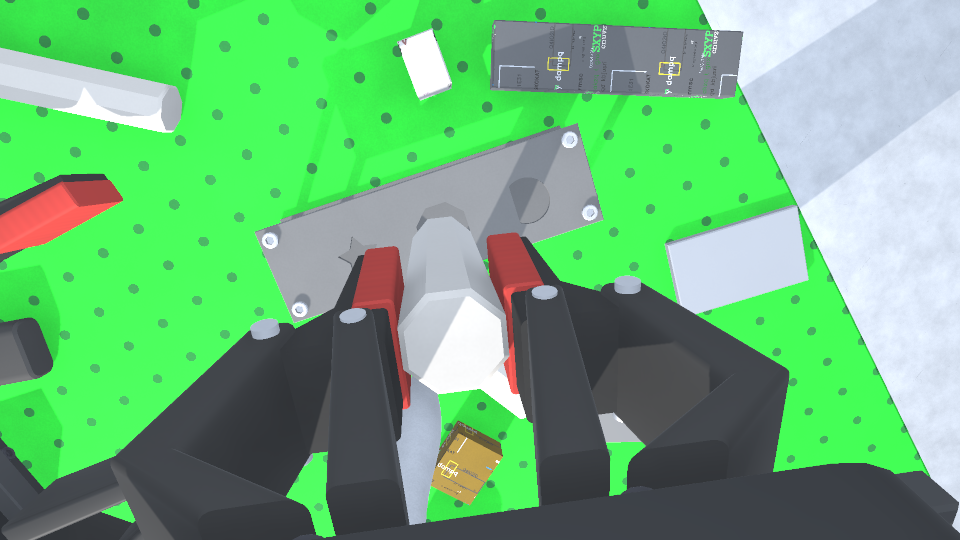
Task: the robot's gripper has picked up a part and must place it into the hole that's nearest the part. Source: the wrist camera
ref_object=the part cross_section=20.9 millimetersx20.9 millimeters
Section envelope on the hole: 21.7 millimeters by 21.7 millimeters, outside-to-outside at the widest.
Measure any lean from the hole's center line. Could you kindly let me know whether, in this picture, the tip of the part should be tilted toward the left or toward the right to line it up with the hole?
The tip should be tilted toward the right.
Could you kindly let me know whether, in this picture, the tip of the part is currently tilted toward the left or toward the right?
The tip is tilted toward the left.
